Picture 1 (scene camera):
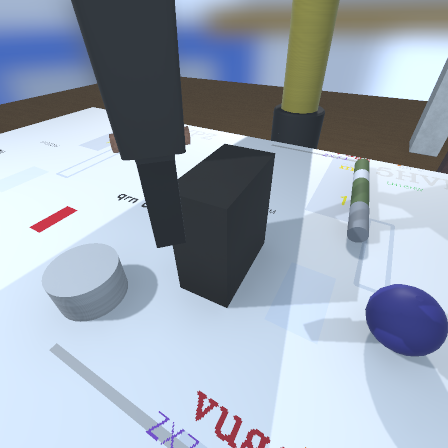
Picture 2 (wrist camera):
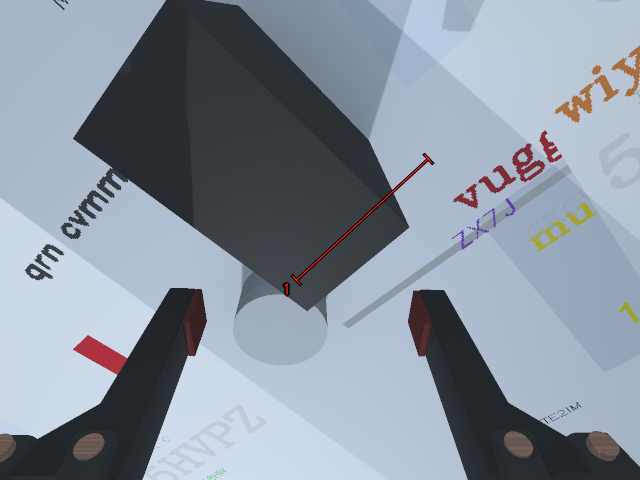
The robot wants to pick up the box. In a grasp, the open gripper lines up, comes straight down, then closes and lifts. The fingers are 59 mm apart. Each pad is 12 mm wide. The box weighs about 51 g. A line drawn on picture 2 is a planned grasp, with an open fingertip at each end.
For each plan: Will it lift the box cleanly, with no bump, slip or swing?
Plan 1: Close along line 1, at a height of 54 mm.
Yes
